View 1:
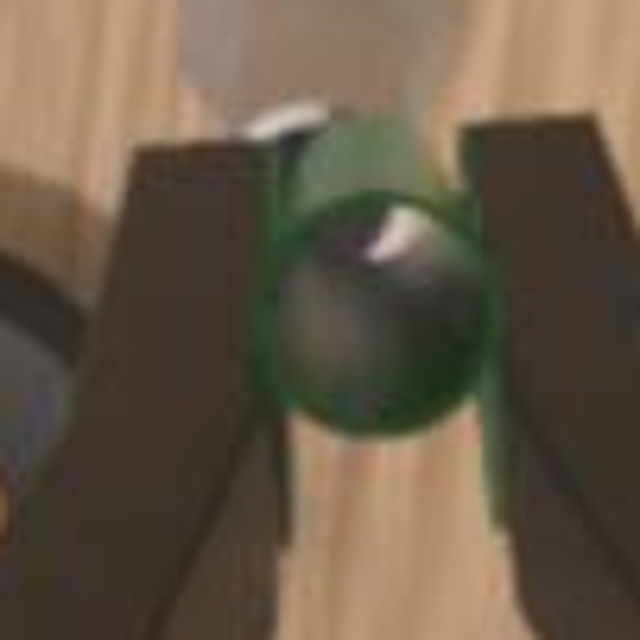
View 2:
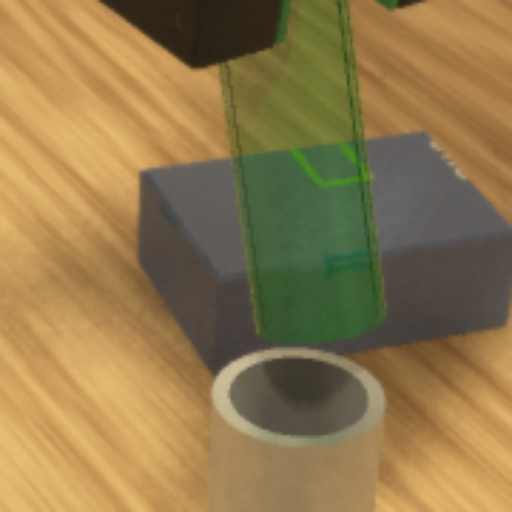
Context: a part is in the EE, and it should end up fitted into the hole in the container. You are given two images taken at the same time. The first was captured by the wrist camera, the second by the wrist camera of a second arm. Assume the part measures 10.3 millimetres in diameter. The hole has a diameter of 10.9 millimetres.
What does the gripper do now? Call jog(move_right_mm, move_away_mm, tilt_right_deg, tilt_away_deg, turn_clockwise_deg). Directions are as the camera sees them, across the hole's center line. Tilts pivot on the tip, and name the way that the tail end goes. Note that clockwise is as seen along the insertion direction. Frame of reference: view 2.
jog(-1.3, -4.1, 12, -14, 0)
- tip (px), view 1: (370, 189)
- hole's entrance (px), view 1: (316, 197)
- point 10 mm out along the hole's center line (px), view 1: (314, 255)
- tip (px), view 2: (321, 321)
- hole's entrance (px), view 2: (299, 396)
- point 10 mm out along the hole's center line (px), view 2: (307, 286)
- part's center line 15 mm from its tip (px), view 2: (296, 134)
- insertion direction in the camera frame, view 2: [-0.08, 0.80, 0.60]
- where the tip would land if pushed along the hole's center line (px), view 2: (317, 367)
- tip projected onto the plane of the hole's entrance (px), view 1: (369, 165)
